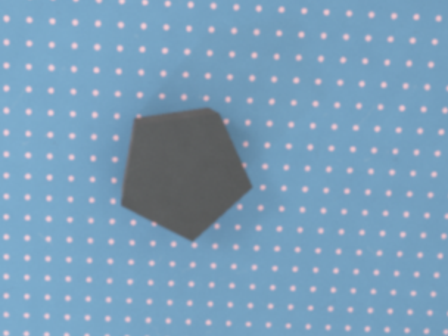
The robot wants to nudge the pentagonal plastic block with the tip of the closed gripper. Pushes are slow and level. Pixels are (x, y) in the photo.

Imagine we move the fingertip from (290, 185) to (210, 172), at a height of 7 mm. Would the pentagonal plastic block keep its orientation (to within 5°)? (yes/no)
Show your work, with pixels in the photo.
In the photo, it goes mostly left.
The center of mass is at (180, 168).
The push's line passes through the center of mass.
Pushing left, through the center of mass, slides it with almost no turn.
Answer: yes
